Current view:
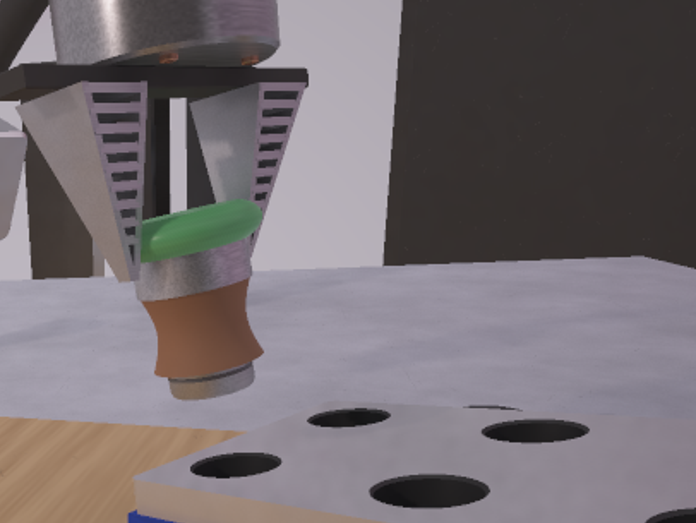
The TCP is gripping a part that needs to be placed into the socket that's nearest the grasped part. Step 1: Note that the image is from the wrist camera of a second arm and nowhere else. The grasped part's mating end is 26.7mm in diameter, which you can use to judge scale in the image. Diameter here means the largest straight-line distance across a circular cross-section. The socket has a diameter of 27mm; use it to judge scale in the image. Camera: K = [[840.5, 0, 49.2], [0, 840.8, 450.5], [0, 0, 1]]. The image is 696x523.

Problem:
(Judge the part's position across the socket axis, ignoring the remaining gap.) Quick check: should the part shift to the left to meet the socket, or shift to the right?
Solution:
It should shift to the right.
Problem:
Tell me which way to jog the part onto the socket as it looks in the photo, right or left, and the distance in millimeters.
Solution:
Right, 4.5 millimeters
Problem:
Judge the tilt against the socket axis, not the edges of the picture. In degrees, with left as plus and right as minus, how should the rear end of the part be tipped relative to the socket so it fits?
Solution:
-5°
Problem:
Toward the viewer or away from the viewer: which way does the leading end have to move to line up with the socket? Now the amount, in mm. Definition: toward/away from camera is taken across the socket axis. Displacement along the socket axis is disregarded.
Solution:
1.5 mm toward
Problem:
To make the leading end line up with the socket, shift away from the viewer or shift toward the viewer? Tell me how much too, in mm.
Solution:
1.5 mm toward
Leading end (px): [213, 388]
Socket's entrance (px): [235, 464]
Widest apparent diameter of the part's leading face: 81 px
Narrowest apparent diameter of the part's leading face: 18 px
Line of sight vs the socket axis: 74°
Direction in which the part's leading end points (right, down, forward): [0.23, 0.94, 0.26]
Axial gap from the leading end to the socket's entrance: 25.4 mm
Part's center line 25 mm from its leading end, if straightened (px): [205, 309]
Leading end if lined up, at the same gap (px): [227, 387]
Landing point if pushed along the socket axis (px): [220, 464]
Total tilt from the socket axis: 5°
